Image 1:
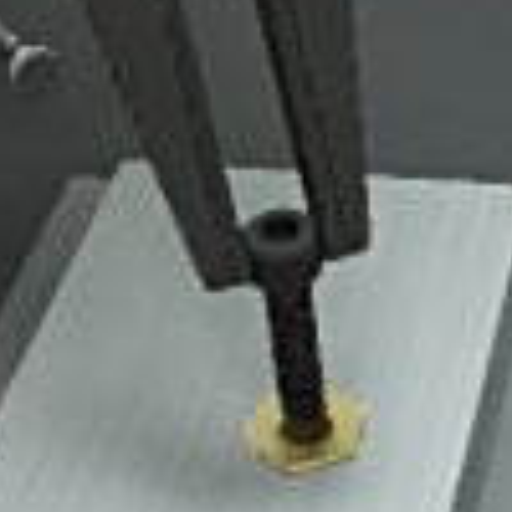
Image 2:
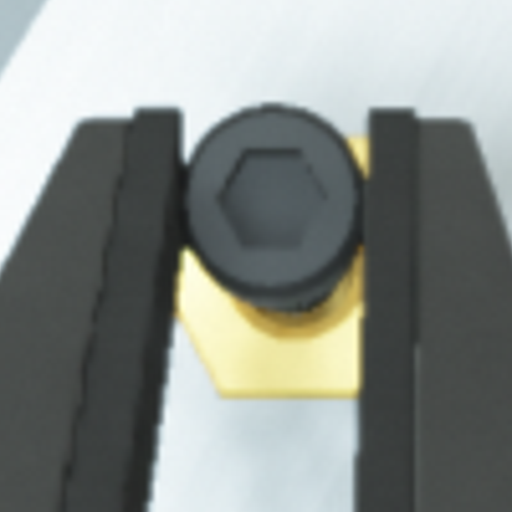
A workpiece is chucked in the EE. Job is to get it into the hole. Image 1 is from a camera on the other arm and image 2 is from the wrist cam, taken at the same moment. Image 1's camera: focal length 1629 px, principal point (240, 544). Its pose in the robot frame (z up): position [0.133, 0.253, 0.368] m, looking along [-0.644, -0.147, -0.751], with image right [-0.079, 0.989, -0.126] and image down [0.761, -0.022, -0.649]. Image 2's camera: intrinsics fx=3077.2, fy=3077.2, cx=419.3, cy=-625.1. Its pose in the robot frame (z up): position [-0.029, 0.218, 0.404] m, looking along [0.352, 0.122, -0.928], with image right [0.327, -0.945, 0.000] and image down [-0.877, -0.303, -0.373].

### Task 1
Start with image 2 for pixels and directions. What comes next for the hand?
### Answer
It's lined up and straight, so slide it straight in.
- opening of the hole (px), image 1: (305, 422)
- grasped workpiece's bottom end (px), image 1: (303, 409)
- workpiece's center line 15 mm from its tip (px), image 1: (291, 320)
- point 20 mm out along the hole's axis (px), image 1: (289, 304)
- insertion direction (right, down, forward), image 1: [0.13, 0.65, 0.75]
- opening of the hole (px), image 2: (295, 263)
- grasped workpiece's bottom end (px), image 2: (294, 261)
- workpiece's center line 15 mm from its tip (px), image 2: (283, 231)
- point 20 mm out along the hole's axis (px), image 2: (281, 223)
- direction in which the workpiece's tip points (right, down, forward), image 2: [0.00, 0.37, 0.93]
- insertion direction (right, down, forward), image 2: [0.00, 0.37, 0.93]
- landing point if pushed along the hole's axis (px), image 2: (295, 265)
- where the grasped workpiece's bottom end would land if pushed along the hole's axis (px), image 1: (305, 422)
